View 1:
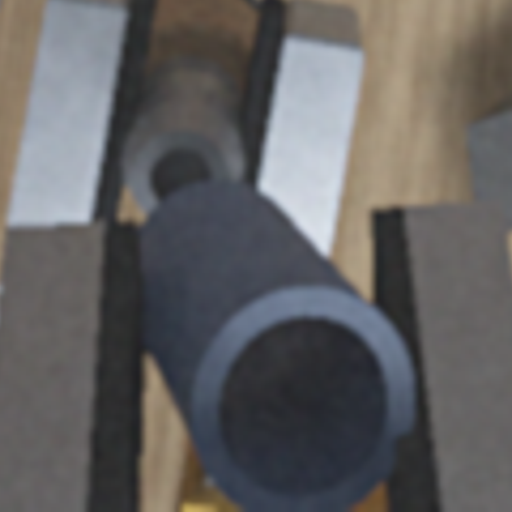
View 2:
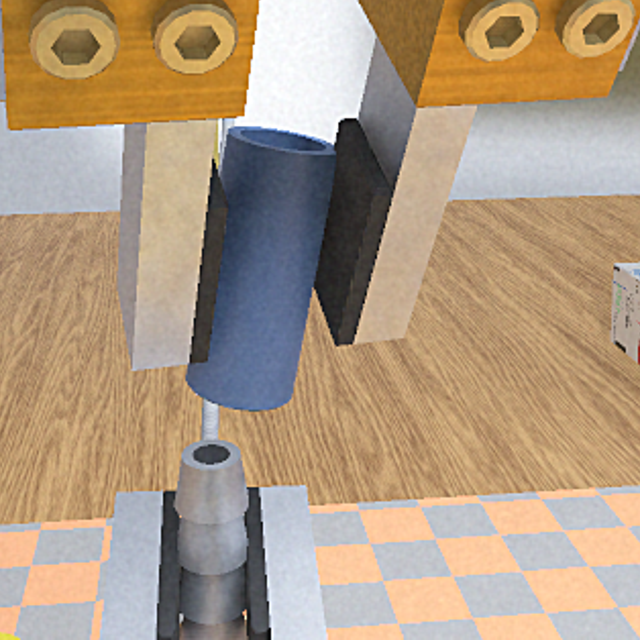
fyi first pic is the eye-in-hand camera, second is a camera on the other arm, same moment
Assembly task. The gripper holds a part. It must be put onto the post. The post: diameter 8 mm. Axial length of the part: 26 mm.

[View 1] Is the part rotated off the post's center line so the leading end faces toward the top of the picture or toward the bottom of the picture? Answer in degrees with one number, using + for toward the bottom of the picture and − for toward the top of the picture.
0

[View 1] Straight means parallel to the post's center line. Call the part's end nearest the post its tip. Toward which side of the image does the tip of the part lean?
Left

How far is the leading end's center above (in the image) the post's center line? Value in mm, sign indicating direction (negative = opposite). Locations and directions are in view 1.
-3

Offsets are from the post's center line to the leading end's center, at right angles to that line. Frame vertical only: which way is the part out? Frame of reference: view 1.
Toward the bottom

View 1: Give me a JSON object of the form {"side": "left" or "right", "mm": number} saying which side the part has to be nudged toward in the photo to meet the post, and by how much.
{"side": "left", "mm": 2}

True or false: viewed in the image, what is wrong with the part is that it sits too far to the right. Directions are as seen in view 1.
True

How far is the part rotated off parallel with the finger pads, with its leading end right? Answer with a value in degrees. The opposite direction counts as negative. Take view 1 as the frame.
-10
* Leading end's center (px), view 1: (214, 273)
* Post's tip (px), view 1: (180, 179)
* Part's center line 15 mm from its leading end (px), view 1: (261, 342)
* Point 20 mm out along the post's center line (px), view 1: (170, 258)
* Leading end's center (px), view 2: (238, 387)
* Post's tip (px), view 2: (211, 454)
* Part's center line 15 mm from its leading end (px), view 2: (264, 246)
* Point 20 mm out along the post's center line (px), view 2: (209, 276)
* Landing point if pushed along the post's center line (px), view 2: (239, 468)
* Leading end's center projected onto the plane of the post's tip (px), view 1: (216, 235)
